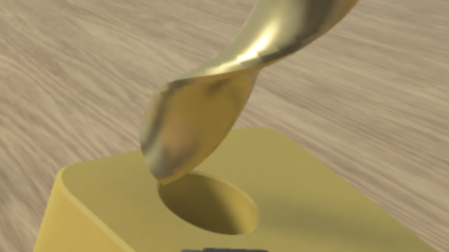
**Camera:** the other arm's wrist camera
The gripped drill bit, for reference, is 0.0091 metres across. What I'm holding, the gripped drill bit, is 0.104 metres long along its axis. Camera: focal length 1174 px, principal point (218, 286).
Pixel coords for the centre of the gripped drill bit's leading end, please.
(156, 152)
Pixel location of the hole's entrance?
(209, 201)
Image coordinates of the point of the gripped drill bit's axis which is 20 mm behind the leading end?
(263, 35)
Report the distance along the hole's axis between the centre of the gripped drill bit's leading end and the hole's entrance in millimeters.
4.4 mm
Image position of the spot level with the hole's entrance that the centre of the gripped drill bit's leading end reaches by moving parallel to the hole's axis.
(144, 184)
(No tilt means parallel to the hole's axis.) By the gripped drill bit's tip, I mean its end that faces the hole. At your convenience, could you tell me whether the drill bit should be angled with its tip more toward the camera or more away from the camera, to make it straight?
Toward
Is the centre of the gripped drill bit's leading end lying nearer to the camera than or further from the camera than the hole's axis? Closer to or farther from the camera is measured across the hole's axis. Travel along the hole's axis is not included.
nearer
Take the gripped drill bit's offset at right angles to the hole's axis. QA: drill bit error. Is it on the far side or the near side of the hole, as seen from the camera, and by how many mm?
Near side, 1.7 mm
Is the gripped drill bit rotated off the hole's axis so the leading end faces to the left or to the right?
left
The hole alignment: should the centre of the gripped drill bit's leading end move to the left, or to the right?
right
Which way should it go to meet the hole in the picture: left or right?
Right
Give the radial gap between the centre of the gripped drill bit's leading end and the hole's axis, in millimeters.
7.7 mm
